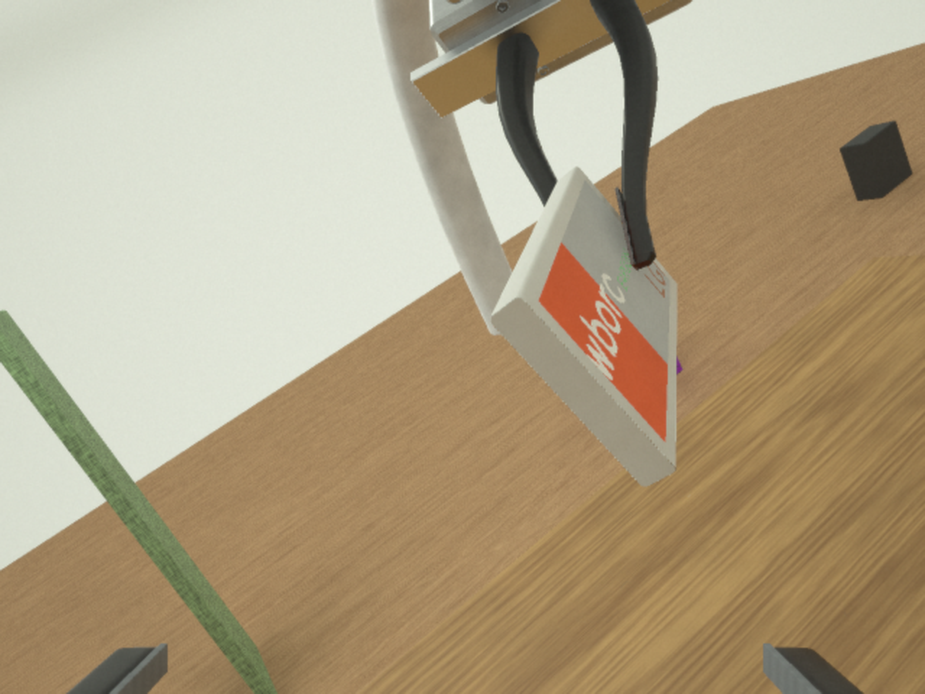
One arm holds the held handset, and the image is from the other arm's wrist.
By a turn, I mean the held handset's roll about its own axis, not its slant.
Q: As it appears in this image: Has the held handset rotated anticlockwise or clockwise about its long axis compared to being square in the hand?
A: Anticlockwise

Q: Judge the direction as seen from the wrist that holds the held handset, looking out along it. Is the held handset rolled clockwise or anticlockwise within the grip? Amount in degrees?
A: Clockwise, 16 degrees

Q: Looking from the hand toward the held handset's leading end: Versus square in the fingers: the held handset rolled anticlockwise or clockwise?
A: Clockwise
